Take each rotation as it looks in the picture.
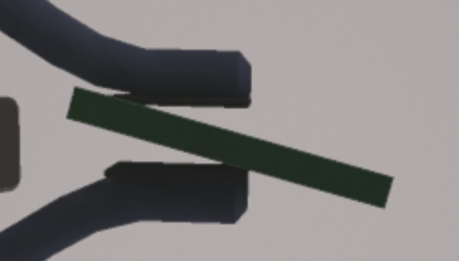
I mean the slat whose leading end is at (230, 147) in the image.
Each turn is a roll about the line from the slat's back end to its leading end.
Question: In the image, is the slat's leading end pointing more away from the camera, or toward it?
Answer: toward

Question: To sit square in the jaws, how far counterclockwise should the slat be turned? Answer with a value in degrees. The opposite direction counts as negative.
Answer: 14
